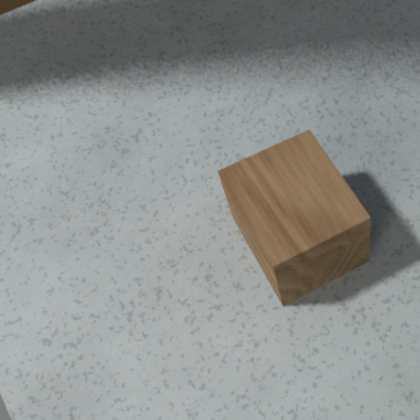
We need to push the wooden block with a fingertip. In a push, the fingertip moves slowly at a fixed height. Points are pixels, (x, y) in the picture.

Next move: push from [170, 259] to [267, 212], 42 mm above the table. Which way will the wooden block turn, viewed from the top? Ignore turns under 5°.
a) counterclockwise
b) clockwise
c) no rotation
c
